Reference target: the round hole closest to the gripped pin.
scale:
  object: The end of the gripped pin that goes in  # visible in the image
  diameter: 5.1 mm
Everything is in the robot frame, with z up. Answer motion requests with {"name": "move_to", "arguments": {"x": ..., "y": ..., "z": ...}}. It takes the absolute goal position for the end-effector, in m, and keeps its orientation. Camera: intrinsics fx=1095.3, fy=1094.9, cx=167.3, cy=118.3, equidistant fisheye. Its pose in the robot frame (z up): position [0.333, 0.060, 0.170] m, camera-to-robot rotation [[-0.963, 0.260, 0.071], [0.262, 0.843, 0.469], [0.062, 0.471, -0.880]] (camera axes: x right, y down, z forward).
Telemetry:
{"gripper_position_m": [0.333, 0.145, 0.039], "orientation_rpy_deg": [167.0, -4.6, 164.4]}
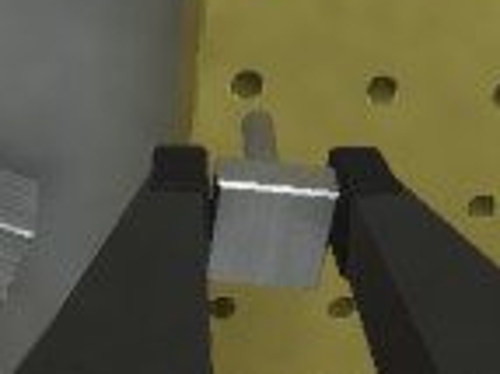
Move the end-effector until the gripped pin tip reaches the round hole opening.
{"name": "move_to", "arguments": {"x": 0.333, "y": 0.145, "z": 0.026}}
